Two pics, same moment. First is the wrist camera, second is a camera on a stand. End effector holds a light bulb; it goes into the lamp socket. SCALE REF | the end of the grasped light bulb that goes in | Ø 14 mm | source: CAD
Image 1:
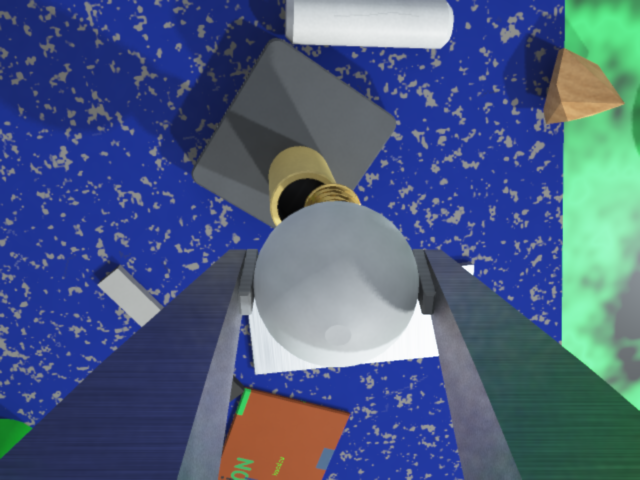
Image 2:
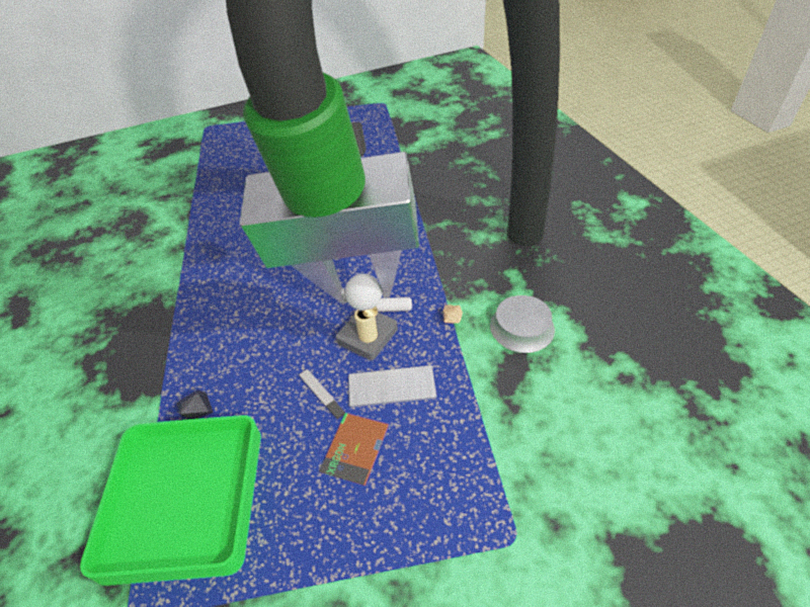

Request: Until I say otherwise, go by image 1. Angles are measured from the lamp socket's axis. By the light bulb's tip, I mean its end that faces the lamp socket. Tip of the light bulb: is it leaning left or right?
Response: Right.
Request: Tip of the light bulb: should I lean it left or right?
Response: Left.
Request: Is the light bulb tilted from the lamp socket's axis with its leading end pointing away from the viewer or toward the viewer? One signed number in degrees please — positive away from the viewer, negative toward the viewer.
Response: -8
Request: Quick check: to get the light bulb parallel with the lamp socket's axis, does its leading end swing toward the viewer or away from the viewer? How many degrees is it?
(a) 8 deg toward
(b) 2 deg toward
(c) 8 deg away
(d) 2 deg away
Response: c
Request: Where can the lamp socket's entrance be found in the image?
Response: (306, 207)
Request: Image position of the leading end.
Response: (332, 208)
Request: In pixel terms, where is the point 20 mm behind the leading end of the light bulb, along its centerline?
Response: (334, 250)
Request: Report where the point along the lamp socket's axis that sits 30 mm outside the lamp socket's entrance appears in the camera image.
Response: (317, 251)
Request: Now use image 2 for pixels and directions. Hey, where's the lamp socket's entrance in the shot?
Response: (364, 313)
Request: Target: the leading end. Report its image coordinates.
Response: (370, 311)
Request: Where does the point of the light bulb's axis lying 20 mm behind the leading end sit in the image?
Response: (366, 299)
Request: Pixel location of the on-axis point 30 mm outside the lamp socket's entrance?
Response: (360, 291)
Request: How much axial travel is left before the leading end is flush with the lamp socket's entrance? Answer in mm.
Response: 2.5 mm
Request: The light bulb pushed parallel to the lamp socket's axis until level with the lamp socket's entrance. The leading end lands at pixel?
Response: (370, 313)
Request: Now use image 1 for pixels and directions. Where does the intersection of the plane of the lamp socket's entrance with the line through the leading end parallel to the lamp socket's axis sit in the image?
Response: (331, 205)
